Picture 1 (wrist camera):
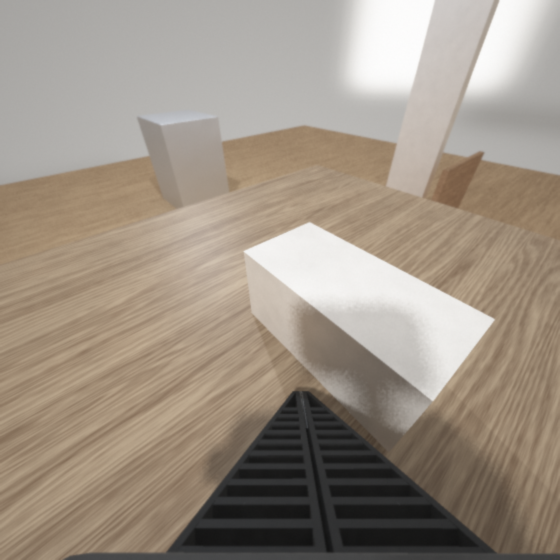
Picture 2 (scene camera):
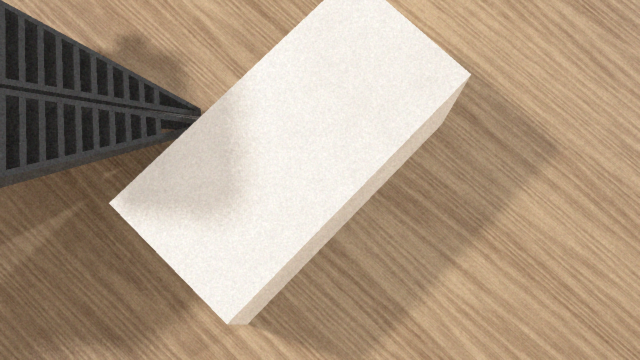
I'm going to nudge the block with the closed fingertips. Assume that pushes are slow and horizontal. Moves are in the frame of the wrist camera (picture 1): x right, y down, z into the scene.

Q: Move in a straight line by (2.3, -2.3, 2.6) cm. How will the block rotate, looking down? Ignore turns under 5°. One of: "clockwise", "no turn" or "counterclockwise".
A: no turn
